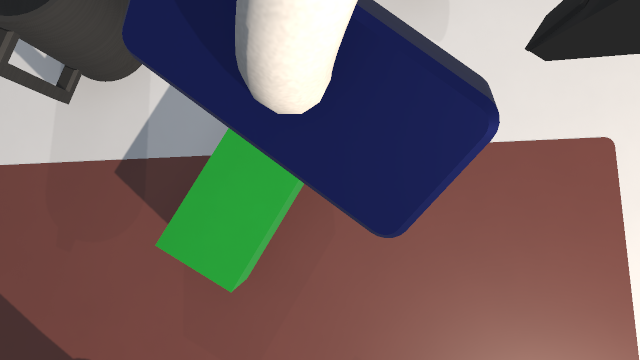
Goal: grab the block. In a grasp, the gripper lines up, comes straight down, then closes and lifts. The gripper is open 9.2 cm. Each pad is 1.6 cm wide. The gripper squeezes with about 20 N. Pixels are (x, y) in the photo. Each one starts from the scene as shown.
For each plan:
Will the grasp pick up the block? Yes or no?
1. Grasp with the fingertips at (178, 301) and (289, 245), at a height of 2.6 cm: No
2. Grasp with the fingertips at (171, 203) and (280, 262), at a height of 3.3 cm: Yes
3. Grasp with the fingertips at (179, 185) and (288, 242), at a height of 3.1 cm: Yes
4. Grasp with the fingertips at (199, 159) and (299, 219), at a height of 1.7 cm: Yes
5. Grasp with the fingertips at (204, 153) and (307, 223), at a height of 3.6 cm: Yes
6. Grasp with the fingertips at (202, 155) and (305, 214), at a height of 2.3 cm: Yes
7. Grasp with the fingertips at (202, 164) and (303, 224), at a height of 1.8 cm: Yes
